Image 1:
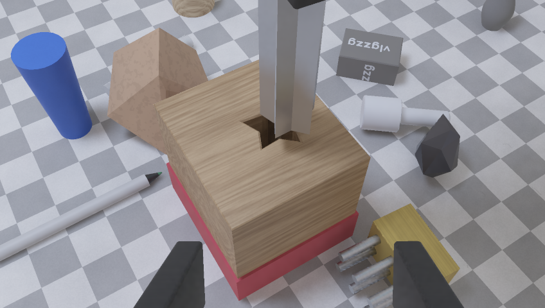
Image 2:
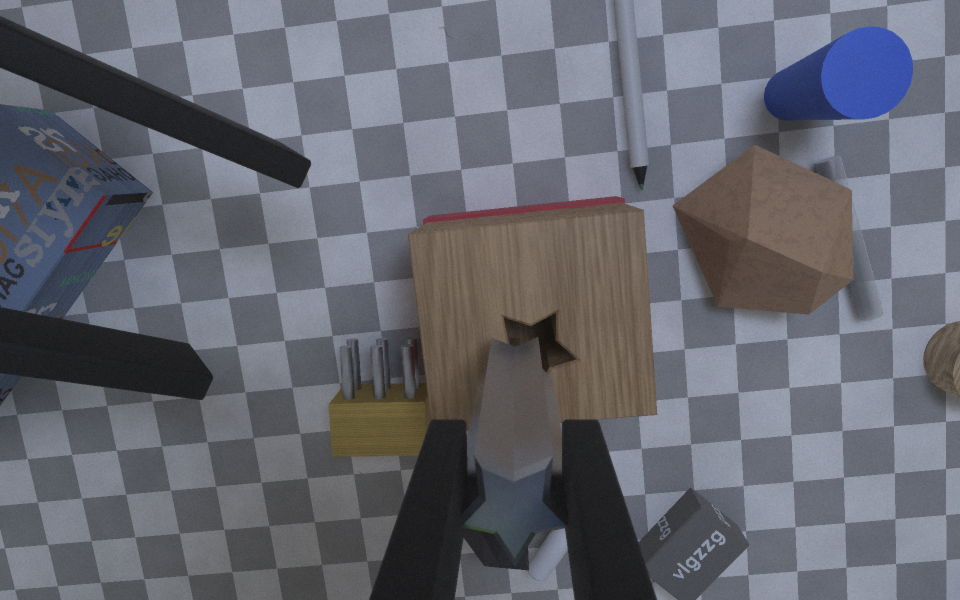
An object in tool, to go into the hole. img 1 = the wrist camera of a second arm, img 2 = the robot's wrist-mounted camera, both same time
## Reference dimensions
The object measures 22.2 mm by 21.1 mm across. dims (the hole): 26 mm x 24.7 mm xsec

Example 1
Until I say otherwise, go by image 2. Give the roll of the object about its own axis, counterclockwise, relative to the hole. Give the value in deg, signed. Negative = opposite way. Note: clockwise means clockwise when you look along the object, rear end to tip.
-5
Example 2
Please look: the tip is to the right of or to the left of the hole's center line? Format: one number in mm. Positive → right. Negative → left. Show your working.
Tip at [515, 366], hole at [533, 350]
Gap along the axis ≈ 7.0 mm
Pushed straight in, it lands at [515, 360]
Its miss has a component of 17.8 px left
Scale that way ≈ 3.26 px/mm
Offset = 17.8 / 3.26 = 5.5 mm
Final answer: -5.5
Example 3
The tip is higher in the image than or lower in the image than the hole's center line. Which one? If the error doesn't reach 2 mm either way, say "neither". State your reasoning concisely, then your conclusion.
Tip at [515, 366], hole at [533, 350]
Gap along the axis ≈ 7.0 mm
Pushed straight in, it lands at [515, 360]
Its miss has a component of 10.4 px toward the bottom of the picture
Scale that way ≈ 3.16 px/mm
Offset = 10.4 / 3.16 = 3.3 mm
Final answer: Lower
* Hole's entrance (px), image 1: [275, 123]
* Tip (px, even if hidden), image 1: [288, 119]
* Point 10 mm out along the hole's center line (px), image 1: [275, 108]
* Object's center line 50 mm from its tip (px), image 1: [293, 23]
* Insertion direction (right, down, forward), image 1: [-0.01, 0.57, 0.82]
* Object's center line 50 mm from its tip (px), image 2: [514, 425]
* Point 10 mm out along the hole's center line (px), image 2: [533, 358]
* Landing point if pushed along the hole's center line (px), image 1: [287, 130]
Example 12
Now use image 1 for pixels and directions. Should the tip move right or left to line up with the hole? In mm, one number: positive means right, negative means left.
-5.4
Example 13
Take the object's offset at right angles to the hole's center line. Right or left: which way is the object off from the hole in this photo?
It's off to the right.
